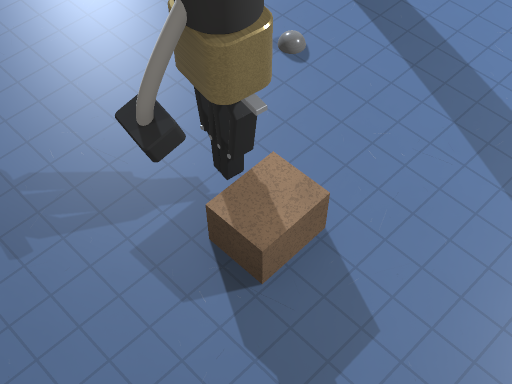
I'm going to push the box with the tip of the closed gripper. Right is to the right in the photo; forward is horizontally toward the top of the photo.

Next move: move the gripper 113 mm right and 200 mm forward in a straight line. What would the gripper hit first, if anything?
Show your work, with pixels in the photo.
Path of the gripper's tip: (228, 168) to (331, 33)
Height above the table: 27 mm to 27 mm
Nothing is in the way.
Answer: Nothing
